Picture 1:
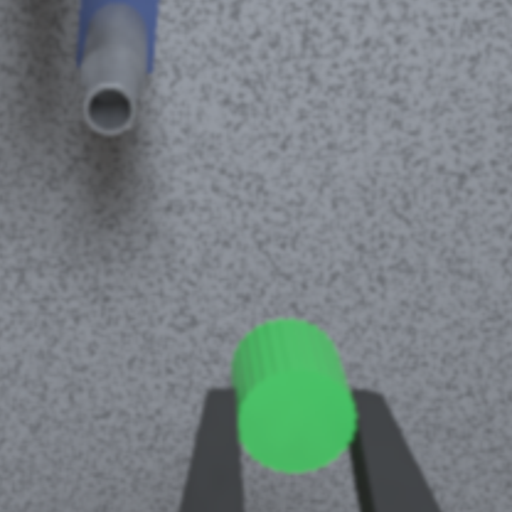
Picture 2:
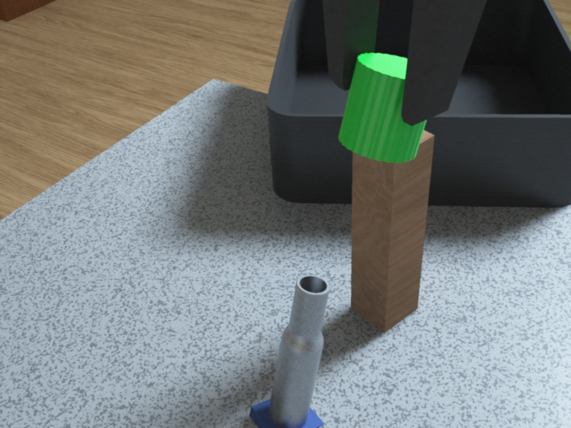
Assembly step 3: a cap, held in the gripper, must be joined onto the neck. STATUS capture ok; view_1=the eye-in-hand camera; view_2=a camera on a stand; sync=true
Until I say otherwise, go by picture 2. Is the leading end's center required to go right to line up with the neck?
no

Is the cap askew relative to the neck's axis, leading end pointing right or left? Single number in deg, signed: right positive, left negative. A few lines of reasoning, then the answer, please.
Leading end at [377, 145]
10 mm back along its center line: [389, 100]
If it were straight, that would be at [387, 100]
The difference has a component of 2.1 px right
At about 5.01 px/mm, that's 2.1 / 5.01 = 0.4 mm
Its tail end leans asin(0.4 / 10) = 2° that way, so its leading end points left
=> -2

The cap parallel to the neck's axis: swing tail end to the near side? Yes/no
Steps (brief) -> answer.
If it were straight, the cap would be seen about 67° from end-on
It's seen about 70° from end-on
Its tail end leans 70 - 67 = 3° to the far side, so its leading end points to the near side
=> yes

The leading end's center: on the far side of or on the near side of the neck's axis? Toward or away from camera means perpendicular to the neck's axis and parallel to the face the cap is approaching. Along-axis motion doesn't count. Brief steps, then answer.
Picture 2: leading end at [377, 145], neck at [313, 284]
Picture 1: leading end at [284, 367], neck at [109, 109]
Let g be the gap along the axis, d the offset away from picture 2's camera, and s the offset to the right in picture 2
s ≈ 8.4 mm
In picture 2 it looks 30.8 mm out along the axis: 0.81 g + 0.58 d - 0.01 s = 30.8
In picture 1 it looks 35.8 mm out along the axis: 0.32 g - 0.65 d - 0.69 s = 35.8
Solving: g = 62.1 mm, d = -33.4 mm
=> near side
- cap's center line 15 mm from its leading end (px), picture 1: [295, 415]
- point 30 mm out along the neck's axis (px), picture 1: [104, 167]
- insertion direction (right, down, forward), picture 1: [0.03, -0.47, 0.88]
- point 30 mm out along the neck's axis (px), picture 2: [330, 197]
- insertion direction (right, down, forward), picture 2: [-0.13, 0.85, 0.51]
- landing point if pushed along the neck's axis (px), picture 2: [327, 366]
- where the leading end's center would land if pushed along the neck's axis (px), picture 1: [255, 207]
